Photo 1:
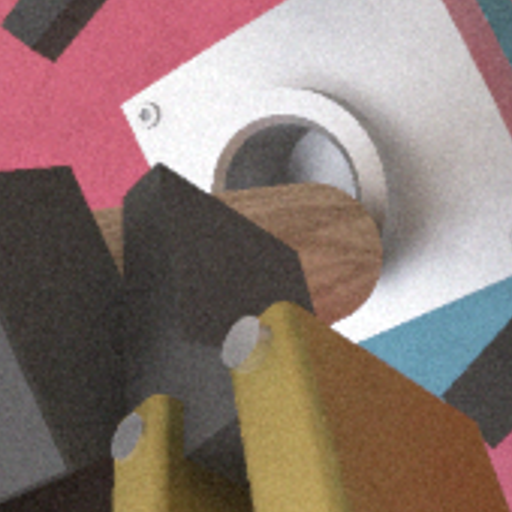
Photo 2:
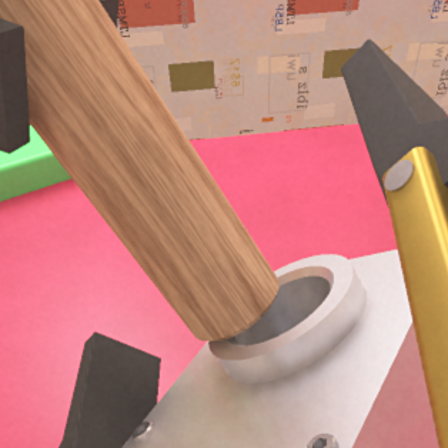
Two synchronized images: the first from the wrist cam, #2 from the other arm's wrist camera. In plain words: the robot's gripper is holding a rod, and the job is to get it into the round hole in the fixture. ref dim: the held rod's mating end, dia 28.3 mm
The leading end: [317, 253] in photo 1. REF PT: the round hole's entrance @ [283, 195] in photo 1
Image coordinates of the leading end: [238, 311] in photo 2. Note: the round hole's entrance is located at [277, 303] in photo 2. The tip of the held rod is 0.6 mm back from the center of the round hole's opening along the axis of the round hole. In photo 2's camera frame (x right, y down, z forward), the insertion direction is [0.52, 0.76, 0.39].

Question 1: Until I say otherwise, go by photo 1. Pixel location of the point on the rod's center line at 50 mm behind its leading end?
[201, 287]

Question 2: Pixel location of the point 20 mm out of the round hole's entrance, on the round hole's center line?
[239, 204]

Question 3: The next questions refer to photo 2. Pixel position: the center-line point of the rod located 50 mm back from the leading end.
[130, 157]

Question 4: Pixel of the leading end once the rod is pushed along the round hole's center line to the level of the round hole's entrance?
[240, 312]

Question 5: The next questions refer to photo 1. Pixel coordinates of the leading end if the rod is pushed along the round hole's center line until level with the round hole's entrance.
[318, 252]

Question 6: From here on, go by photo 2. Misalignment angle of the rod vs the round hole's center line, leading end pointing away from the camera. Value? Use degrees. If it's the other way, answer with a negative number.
2

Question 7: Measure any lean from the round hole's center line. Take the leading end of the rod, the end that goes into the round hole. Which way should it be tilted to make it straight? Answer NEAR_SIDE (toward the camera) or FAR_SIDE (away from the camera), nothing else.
NEAR_SIDE

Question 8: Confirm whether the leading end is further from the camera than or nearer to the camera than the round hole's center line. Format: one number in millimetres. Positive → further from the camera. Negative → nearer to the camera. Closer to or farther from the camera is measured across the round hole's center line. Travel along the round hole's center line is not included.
9

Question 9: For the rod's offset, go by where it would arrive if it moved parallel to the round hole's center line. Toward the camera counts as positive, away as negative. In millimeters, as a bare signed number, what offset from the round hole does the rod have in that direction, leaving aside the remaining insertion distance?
-9

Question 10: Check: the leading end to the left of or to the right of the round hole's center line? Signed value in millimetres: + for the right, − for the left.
-10

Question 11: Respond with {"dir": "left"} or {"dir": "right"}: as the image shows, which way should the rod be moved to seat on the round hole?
{"dir": "right"}

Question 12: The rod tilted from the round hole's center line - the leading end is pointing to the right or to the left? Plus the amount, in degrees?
Right, 1 deg

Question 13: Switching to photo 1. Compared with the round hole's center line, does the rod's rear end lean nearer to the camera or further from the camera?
Nearer

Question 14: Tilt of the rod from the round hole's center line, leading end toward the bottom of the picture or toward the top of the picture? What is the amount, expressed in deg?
Down, 1 deg

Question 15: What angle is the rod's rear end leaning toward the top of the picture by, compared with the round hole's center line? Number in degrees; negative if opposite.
1
